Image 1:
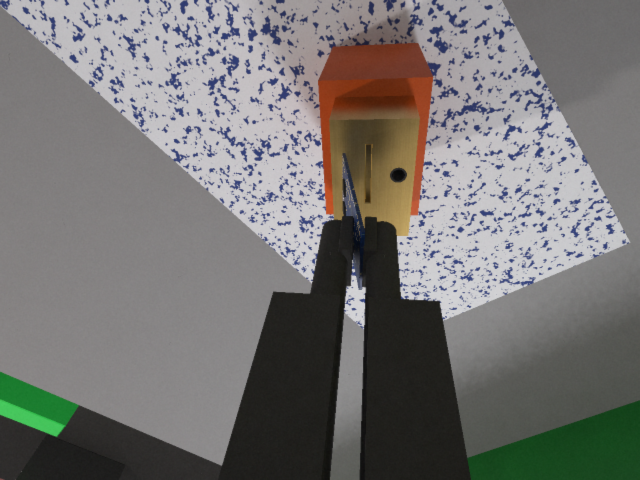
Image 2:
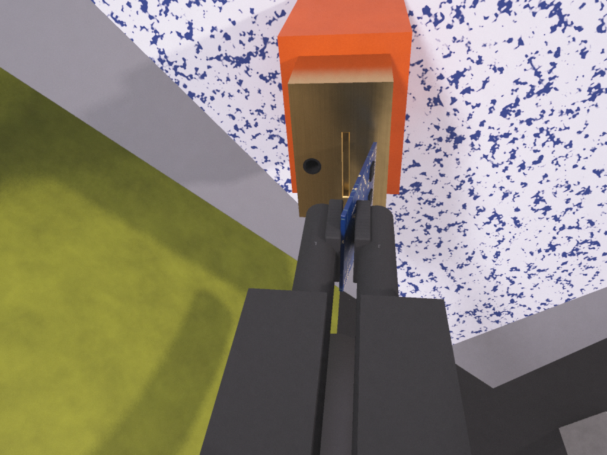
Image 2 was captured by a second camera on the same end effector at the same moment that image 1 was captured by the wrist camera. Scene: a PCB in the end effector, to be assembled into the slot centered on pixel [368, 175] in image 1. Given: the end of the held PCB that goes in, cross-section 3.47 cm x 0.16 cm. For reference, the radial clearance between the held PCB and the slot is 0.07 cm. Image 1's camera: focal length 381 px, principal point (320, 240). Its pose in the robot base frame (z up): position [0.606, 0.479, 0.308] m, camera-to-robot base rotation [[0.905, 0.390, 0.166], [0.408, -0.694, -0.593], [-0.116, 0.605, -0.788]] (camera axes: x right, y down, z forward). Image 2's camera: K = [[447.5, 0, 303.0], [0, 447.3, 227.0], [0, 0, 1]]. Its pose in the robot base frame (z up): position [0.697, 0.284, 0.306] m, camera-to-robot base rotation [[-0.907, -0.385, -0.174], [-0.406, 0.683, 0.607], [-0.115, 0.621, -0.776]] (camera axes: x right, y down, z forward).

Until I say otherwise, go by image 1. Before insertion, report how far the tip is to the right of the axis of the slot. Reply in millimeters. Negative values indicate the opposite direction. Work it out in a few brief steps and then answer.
Tip at (343, 181), slot at (368, 175)
Gap along the axis ≈ 8.0 mm
Pushed straight in, it lands at (344, 174)
Its miss has a component of 23.4 px to the left
Scale that way ≈ 1.78 px/mm
Offset = 23.4 / 1.78 = 13.1 mm
Final answer: -13.1

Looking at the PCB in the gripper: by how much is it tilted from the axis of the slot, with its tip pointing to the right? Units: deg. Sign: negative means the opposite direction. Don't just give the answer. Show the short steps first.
Tip at (343, 181)
50 mm back along its center line: (356, 241)
If it were straight, that would be at (336, 235)
The difference has a component of 21.0 px to the right
At about 2.23 px/mm, that's 21.0 / 2.23 = 9.4 mm
Its tail end leans asin(9.4 / 50) = 11° that way, so its tip points to the left
Final answer: -11

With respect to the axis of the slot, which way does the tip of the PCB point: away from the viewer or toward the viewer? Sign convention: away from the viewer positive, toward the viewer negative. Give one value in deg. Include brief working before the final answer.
If it were straight, the PCB would be seen about 29° from end-on
It's seen about 33° from end-on
Its tail end leans 33 - 29 = 4° away from the viewer, so its tip points toward the viewer
Final answer: -4

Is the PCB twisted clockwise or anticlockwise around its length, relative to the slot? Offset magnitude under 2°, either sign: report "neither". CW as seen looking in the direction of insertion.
neither

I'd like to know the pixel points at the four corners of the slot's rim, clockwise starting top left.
(365, 144), (371, 144), (370, 202), (365, 202)

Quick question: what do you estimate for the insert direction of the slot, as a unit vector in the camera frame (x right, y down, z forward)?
[0.12, -0.60, 0.79]

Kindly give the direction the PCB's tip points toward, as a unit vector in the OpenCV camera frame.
[-0.07, -0.66, 0.75]

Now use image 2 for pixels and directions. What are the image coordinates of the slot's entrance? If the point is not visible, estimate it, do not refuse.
(345, 166)

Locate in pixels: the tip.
(373, 176)

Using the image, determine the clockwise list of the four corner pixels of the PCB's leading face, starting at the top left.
(373, 141), (377, 142), (372, 207), (369, 206)

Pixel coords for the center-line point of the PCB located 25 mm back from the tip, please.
(362, 202)

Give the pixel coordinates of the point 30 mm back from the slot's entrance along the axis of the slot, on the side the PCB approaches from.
(343, 201)

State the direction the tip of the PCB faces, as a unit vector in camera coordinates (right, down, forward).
[0.30, -0.54, 0.78]

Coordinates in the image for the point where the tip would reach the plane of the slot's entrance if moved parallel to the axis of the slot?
(372, 167)
